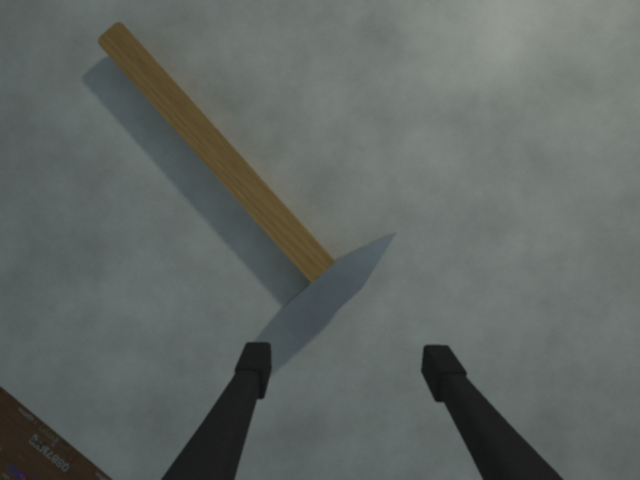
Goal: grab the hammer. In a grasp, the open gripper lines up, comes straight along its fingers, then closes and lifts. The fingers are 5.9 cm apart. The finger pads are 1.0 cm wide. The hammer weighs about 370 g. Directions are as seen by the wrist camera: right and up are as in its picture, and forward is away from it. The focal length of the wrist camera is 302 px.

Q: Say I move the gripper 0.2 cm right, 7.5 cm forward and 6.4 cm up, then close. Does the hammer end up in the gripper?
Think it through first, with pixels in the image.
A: Open fingertips: (294, 212) and (386, 213)
Their height above the table: 2.3 cm
Way in: clear.
Between the pads: nothing. They close 0.4 cm short of it.
Answer: No.

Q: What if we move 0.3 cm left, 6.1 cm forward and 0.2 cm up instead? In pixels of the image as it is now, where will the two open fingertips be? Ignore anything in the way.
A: (283, 314) and (383, 315)

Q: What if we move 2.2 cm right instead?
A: (328, 356) and (478, 358)

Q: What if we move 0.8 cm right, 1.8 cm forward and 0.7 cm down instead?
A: (296, 357) and (426, 359)
